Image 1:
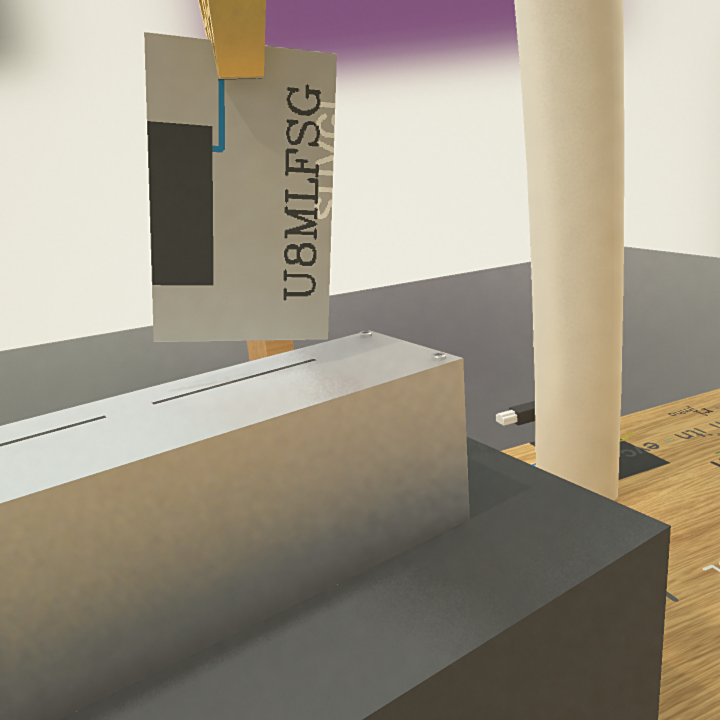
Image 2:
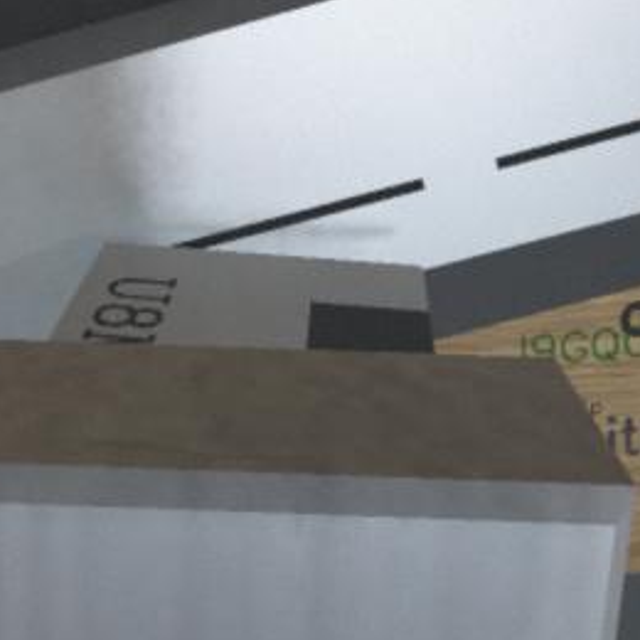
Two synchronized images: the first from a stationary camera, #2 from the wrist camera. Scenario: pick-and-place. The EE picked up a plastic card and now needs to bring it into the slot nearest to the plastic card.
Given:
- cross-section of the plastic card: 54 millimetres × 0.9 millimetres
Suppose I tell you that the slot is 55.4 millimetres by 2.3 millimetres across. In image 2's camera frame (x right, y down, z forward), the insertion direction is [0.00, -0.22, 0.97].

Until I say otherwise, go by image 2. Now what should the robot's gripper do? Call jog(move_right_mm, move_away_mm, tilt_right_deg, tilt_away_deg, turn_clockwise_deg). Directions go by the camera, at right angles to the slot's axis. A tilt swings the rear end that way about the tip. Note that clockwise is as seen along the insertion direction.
jog(3.6, -0.7, 9, 0, -17)
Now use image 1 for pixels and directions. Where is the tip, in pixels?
[243, 340]
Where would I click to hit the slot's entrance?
[239, 380]
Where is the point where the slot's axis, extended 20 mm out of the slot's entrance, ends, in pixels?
[230, 318]
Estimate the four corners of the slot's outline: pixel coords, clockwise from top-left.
[151, 402], [313, 358], [316, 360], [153, 404]
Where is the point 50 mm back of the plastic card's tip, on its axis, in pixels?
[244, 175]
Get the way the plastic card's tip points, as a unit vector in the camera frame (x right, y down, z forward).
[-0.04, 0.97, 0.22]
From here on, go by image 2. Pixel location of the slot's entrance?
[275, 223]
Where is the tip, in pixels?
[260, 255]
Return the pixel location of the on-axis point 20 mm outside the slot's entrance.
[284, 265]
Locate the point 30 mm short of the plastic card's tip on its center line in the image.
[242, 338]
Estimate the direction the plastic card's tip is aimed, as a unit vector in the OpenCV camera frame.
[0.14, -0.25, 0.96]
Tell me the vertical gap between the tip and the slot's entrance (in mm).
12.1 mm
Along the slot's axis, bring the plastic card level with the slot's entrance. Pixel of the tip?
[256, 230]
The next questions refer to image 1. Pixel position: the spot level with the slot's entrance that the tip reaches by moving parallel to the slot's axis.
[249, 376]
